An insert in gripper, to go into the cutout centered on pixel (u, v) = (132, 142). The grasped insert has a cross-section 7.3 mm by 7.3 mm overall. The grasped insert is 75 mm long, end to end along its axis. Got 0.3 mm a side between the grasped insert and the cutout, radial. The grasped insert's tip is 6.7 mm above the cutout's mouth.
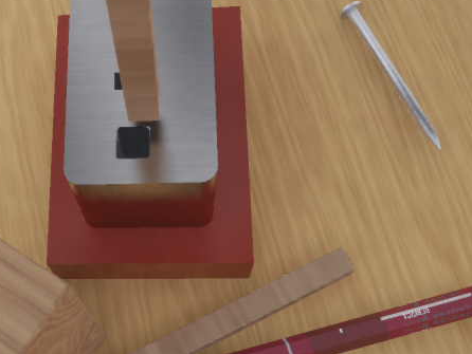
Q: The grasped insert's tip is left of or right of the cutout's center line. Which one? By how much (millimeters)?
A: 3.8 mm right

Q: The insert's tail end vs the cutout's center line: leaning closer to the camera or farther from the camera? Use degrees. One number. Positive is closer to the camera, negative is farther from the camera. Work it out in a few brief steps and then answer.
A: Tip at [143, 107]
30 mm back along its center line: [134, 39]
If it were straight, that would be at [134, 39]
The difference has a component of 0.2 px farther from the camera
At about 4.49 px/mm, that's 0.2 / 4.49 = 0.0 mm
Its tail end leans asin(0.0 / 30) = 0° that way
So: 0

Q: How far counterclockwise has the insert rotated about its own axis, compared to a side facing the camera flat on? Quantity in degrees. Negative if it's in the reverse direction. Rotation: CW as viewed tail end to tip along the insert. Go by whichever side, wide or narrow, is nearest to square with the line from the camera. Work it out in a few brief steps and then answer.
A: Across its tip, its midline runs from [128, 107] to [159, 106]
Square to the camera, that would run from [128, 109] to [159, 105]
So it's rolled about 7° clockwise
So: -7

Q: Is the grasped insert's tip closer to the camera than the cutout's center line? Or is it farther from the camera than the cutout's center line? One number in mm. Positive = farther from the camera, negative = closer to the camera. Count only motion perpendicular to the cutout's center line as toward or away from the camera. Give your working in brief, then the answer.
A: Tip at [143, 107], cutout at [132, 142]
Gap along the axis ≈ 6.7 mm
Pushed straight in, it lands at [145, 119]
Its miss has a component of 20.7 px farther from the camera
Scale that way ≈ 3.85 px/mm
Offset = 20.7 / 3.85 = 5.4 mm
So: 5.4
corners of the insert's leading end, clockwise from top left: [128, 93], [159, 92], [159, 121], [128, 122]
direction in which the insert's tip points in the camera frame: [0.13, 0.35, 0.93]
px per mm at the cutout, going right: 4.3
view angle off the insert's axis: 26°
